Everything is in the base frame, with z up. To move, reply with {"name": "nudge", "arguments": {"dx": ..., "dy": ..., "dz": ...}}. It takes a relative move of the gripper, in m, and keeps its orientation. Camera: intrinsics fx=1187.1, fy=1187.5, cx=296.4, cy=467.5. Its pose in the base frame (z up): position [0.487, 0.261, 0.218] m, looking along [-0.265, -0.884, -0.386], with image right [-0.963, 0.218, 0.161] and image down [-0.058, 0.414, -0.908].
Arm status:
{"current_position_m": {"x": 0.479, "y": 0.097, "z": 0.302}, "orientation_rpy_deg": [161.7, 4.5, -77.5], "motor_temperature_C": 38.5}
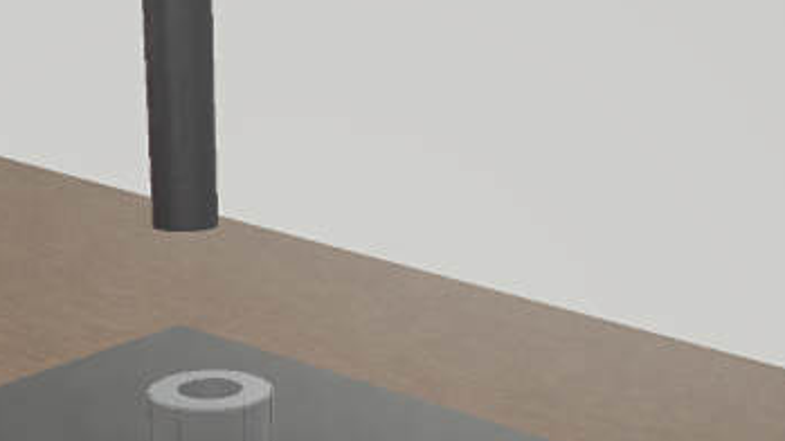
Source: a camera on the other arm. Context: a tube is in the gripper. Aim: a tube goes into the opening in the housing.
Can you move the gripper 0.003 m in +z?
{"name": "nudge", "arguments": {"dx": 0.000, "dy": 0.000, "dz": 0.003}}
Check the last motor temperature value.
38.5 C
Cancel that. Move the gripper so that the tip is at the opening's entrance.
{"name": "nudge", "arguments": {"dx": -0.007, "dy": -0.001, "dz": -0.023}}
